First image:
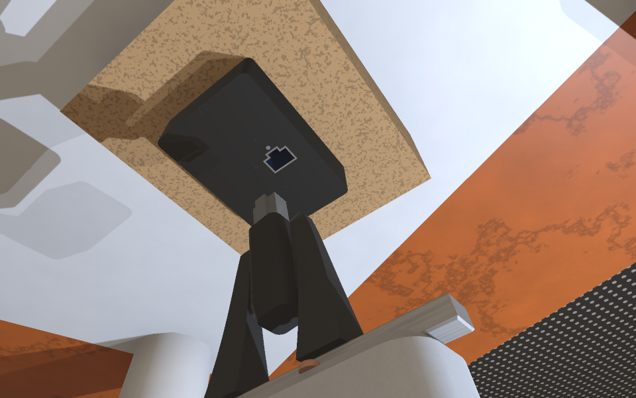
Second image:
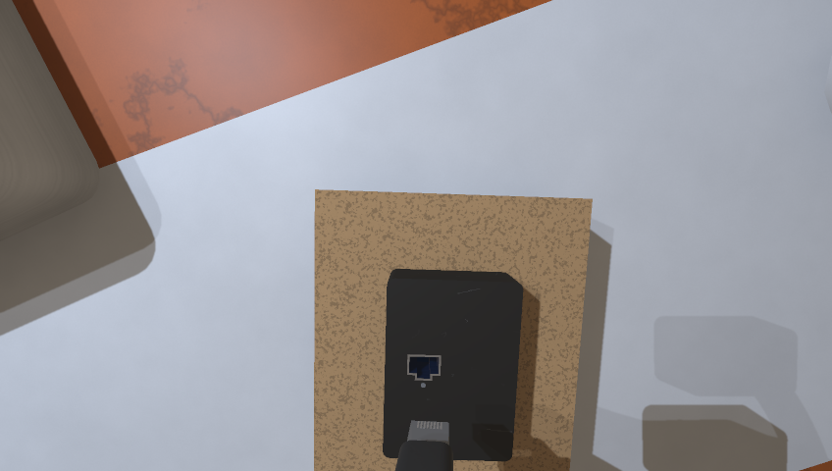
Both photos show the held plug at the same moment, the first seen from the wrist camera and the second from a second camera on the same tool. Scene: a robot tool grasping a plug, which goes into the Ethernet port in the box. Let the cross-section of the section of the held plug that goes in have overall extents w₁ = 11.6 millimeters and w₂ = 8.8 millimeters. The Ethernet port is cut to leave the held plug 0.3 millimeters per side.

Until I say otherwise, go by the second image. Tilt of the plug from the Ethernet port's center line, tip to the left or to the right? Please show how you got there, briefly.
Tip at (430, 431)
10 mm back along its center line: (427, 452)
If it were straight, that would be at (431, 454)
The difference has a component of 3.6 px to the left
At about 3.56 px/mm, that's 3.6 / 3.56 = 1.0 mm
Its rear end leans asin(1.0 / 10) = 6° that way, so its tip points to the right
Answer: Right
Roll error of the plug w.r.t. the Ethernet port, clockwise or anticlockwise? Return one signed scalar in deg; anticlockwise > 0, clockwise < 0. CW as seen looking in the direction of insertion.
3
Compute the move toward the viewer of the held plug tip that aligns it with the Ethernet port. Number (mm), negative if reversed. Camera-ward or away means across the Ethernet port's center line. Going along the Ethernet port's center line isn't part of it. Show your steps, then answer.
The second image: tip at (430, 431), Ethernet port at (424, 365)
The first image: tip at (269, 204), Ethernet port at (280, 159)
Let g be the gap along the axis, d the offset away from the second image's camera, and s the offset to the right in the second image
s ≈ 0.8 mm
In the second image it looks 19.3 mm out along the axis: 0.44 g + 0.9 d - 0.01 s = 19.3
In the first image it looks 18.0 mm out along the axis: 0.53 g - 0.57 d + 0.63 s = 18.0
Solving: g = 36.8 mm, d = 3.5 mm
Answer: 3.5
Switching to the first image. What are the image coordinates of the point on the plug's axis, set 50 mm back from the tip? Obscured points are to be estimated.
(280, 306)
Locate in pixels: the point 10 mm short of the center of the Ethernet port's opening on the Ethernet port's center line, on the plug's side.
(279, 171)
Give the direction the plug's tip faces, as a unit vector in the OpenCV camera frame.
[-0.17, -0.58, 0.79]
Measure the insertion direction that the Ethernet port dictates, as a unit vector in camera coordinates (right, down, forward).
[-0.05, -0.60, 0.80]
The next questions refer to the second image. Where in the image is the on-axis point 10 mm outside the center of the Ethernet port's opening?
(424, 377)
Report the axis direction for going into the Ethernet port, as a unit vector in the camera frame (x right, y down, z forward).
[0.00, -0.10, 0.99]
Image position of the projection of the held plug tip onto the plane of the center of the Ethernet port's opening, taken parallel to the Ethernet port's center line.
(426, 372)
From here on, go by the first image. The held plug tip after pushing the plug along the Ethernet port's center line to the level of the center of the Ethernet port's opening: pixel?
(273, 156)
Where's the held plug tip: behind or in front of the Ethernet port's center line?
In front
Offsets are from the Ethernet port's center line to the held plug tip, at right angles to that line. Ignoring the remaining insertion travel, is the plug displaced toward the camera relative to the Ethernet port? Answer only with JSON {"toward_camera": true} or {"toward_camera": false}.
{"toward_camera": true}
